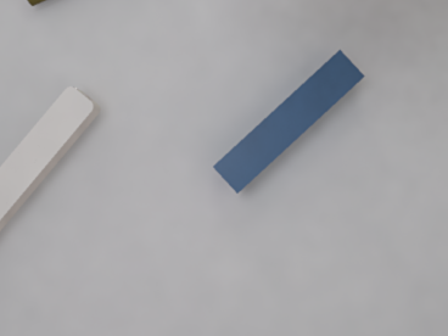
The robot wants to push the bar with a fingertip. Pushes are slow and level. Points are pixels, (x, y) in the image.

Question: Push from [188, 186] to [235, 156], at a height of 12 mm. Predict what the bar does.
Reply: It slides along with almost no turn.
